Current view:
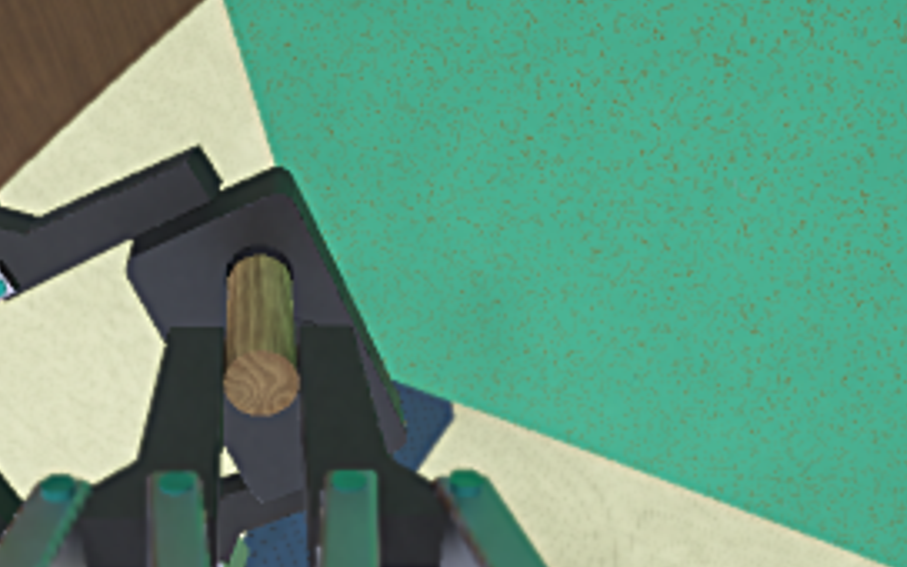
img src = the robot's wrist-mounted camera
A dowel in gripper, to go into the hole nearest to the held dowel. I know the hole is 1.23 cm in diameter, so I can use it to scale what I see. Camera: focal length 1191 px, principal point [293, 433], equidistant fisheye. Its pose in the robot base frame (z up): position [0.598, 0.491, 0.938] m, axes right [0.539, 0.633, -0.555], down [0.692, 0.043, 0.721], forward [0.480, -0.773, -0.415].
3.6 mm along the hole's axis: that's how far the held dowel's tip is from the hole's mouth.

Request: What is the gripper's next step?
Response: It's lined up and straight, so guide it straight in.
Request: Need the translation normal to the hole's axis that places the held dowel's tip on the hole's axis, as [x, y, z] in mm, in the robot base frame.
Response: [0.0, -0.1, 0.1]
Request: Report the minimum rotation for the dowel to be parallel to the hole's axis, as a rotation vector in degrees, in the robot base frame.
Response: [0, 0, 0]
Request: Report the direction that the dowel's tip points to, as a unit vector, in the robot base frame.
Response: [0.04, -0.70, -0.71]
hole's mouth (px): [259, 277]
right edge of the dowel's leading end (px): [291, 284]
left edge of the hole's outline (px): [227, 277]
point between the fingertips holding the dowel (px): [260, 351]
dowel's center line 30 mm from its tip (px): [260, 358]
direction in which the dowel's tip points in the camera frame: [-0.03, -0.52, 0.86]
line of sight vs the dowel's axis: 24°
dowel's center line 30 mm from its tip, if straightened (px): [260, 358]
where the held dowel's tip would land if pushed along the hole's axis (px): [259, 276]
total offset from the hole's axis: 0.1 mm
